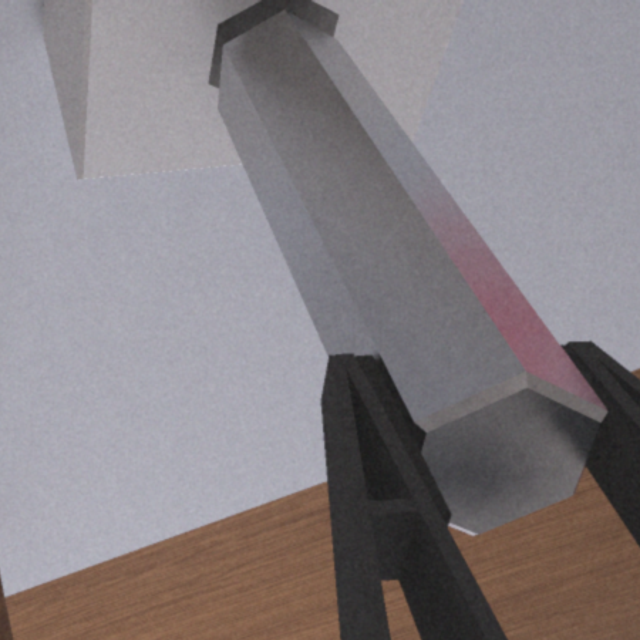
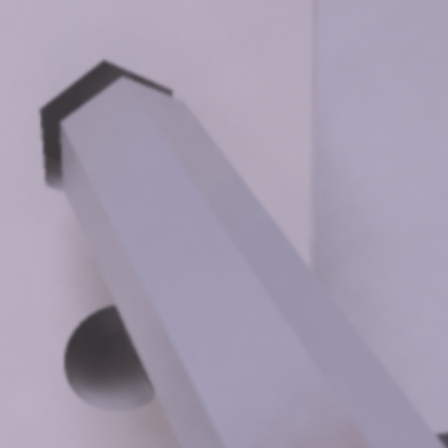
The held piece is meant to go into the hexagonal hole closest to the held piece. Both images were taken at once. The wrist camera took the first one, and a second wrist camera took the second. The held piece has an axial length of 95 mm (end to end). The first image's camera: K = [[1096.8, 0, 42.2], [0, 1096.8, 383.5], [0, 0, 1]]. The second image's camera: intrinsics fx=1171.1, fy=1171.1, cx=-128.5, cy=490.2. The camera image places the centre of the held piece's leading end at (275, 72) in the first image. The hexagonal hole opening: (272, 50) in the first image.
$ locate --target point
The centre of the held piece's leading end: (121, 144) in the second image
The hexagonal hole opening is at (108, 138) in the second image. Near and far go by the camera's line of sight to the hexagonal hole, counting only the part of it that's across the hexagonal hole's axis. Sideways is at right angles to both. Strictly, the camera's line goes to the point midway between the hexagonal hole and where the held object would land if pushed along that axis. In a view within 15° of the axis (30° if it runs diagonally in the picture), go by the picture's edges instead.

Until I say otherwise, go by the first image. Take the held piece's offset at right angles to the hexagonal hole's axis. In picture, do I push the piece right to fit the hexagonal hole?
Yes

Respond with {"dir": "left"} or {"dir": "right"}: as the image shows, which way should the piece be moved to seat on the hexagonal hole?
{"dir": "right"}

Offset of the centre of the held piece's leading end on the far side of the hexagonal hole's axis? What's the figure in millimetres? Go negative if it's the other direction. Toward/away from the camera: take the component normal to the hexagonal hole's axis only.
-1

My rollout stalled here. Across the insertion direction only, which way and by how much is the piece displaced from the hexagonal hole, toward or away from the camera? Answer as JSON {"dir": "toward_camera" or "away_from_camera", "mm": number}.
{"dir": "toward_camera", "mm": 1}

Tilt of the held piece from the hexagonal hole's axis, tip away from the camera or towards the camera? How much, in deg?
Away, 14.9°
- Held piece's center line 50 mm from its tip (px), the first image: (364, 227)
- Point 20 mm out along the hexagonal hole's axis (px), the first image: (306, 127)
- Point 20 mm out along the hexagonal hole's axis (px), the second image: (127, 159)
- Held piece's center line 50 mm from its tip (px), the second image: (217, 307)
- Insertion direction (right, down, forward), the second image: [0.05, -0.42, 0.91]
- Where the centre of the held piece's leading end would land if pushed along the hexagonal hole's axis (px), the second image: (115, 138)
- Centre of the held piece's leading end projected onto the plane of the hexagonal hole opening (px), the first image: (265, 50)
